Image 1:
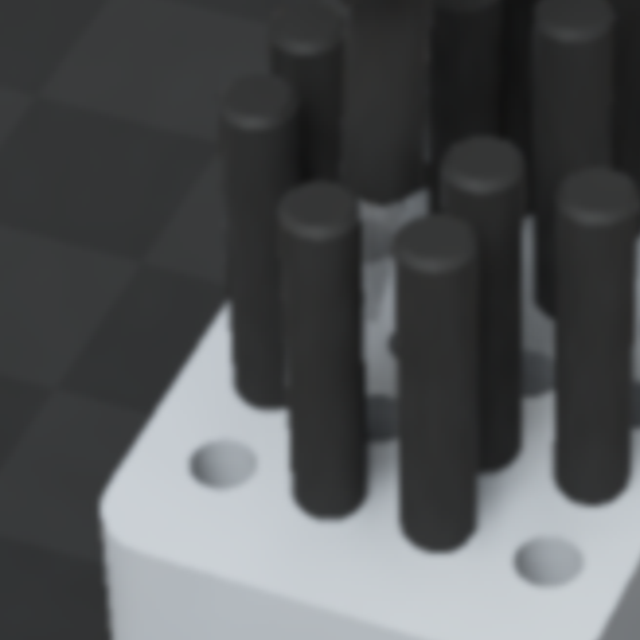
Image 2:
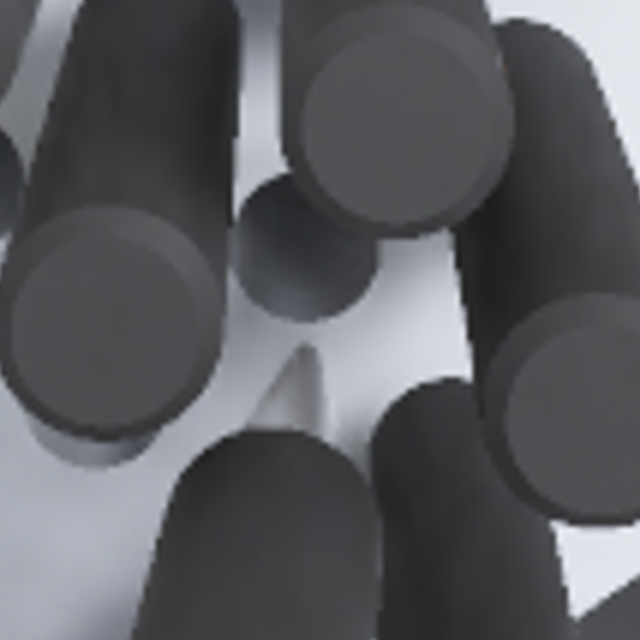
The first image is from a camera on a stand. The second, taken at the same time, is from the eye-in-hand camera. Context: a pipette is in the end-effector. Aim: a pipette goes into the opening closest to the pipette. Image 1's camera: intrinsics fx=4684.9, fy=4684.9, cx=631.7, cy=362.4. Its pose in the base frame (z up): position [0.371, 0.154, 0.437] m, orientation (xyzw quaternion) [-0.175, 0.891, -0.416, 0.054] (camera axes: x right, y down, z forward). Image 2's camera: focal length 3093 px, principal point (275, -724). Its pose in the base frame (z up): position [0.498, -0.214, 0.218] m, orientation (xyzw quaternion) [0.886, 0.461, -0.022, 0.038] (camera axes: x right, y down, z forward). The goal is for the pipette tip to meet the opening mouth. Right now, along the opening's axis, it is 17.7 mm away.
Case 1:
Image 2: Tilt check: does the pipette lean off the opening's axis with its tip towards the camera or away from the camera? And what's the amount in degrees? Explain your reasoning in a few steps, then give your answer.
If it were straight, the pipette would be seen about 19° from end-on
It's seen about 20° from end-on
Its rear end leans 20 - 19 = 1° away from the camera, so its tip points towards the camera
Answer: towards, 1°
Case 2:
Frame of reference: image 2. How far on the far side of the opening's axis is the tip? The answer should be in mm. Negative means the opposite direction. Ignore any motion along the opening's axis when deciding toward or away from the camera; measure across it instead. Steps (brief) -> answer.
Image 2: tip at (305, 358), opening at (305, 246)
Image 1: tip at (373, 317), opening at (376, 418)
Let g be the gap along the axis, d the offset away from image 2's camera, and s the offset to the right in image 2
s ≈ 0.0 mm
In image 2 it looks 5.5 mm out along the axis: 0.3 g + 0.95 d = 5.5
In image 1 it looks 12.6 mm out along the axis: 0.7 g + 0.61 d - 0.37 s = 12.6
Solving: g = 17.9 mm, d = 0.1 mm
Answer: 0.1
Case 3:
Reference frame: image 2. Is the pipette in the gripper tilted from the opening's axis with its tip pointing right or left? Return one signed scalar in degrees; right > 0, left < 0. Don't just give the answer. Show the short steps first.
Tip at (305, 358)
30 mm back along its center line: (260, 607)
If it were straight, that would be at (308, 607)
The difference has a component of 48.2 px left
At about 23.84 px/mm, that's 48.2 / 23.84 = 2.0 mm
Its rear end leans asin(2.0 / 30) = 4° that way, so its tip points right
Answer: 4
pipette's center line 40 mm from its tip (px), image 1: (386, 68)
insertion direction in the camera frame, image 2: [0.01, 0.00, 1.00]
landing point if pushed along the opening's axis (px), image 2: (304, 250)
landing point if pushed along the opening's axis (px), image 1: (375, 417)
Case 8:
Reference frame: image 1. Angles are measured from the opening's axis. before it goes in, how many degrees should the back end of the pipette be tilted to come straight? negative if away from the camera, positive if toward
+2°
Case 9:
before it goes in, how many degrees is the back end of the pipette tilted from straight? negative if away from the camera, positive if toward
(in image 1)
-2°
